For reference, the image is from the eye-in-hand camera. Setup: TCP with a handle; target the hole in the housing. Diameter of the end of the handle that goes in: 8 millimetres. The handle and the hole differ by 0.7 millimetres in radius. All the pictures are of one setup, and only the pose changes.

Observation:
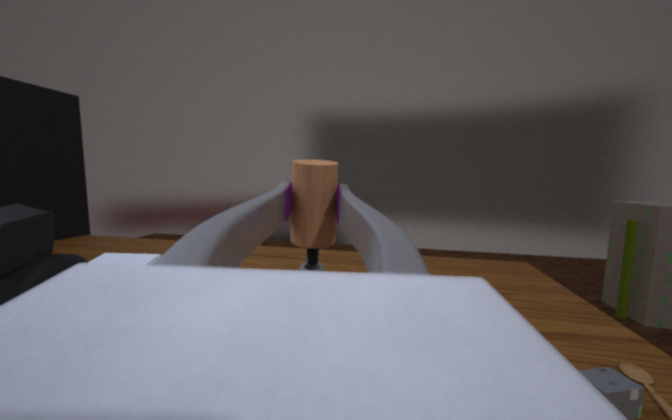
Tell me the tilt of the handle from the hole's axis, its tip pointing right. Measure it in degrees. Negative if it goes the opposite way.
0
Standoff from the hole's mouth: 2.4 mm

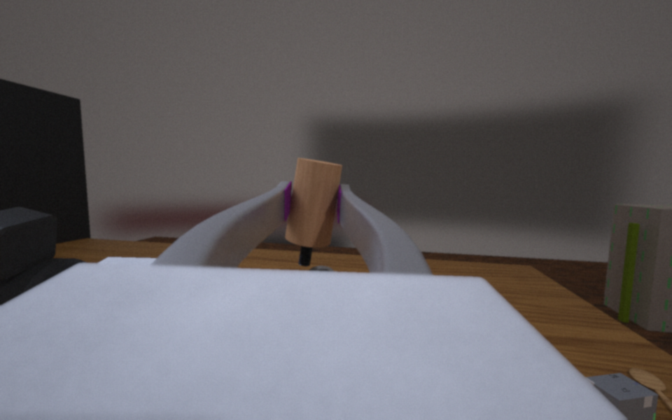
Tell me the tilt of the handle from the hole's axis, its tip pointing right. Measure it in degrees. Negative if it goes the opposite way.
-7
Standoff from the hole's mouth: 3.4 mm

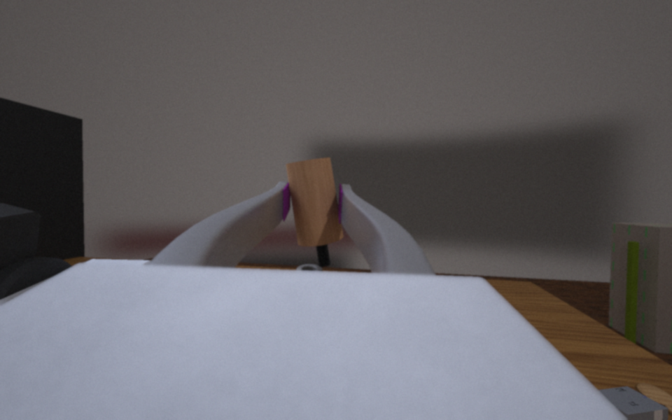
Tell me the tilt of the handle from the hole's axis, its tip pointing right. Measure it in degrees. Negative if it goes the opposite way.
11
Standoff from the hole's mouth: 1.3 mm

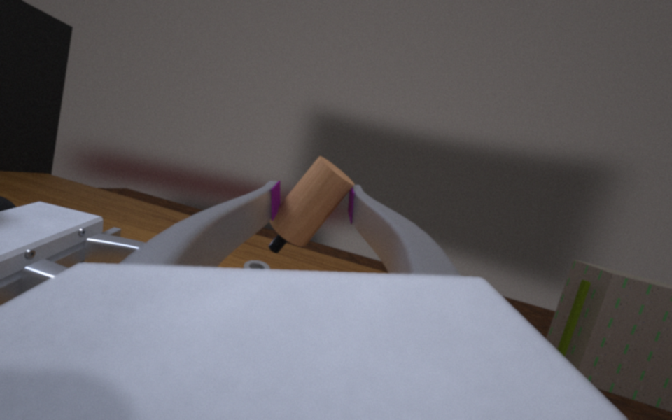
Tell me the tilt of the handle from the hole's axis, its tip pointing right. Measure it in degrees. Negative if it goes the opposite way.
-22
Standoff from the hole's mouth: 9.4 mm

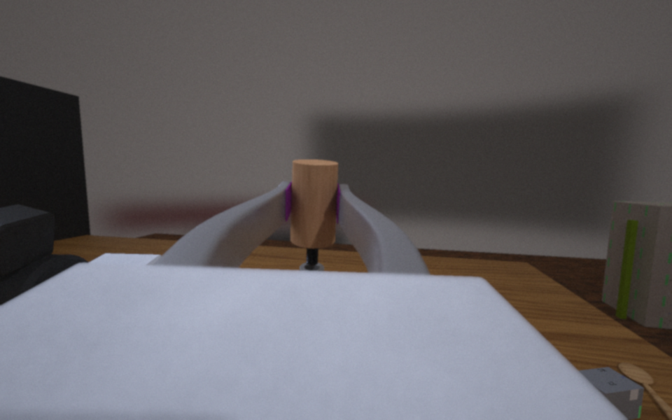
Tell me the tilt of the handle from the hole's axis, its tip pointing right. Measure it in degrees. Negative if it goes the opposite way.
0
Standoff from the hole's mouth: 2.9 mm

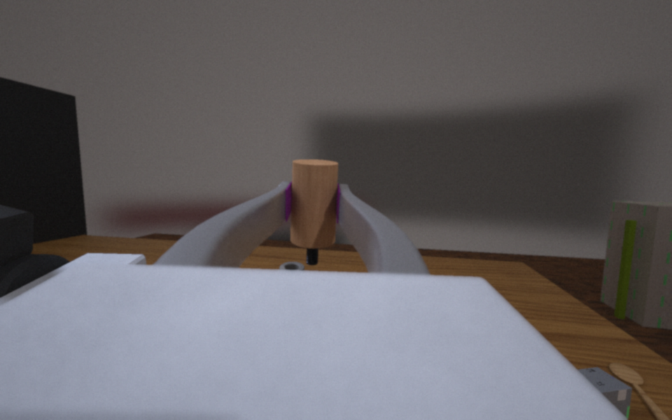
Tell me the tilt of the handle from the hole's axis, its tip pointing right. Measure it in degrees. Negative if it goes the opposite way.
0
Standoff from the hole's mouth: 3.0 mm

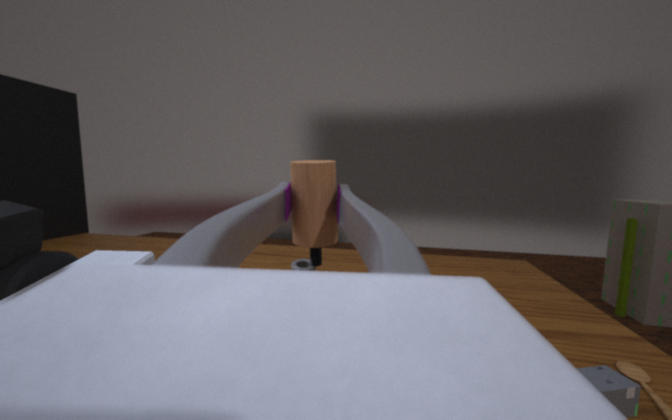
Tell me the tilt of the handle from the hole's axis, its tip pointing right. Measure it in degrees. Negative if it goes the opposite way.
4
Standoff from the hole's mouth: 0.5 mm

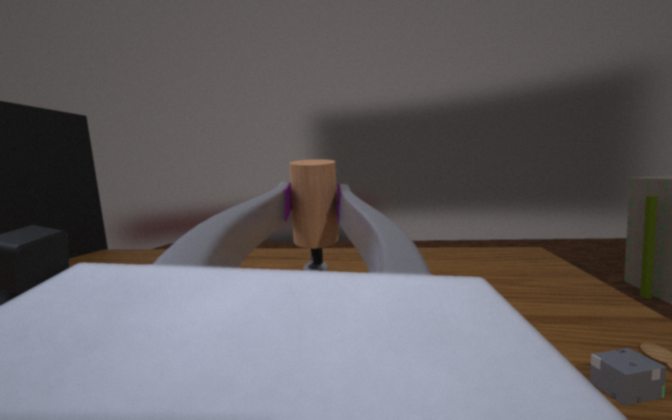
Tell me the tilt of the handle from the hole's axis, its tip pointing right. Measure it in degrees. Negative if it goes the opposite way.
0
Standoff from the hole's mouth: 3.7 mm
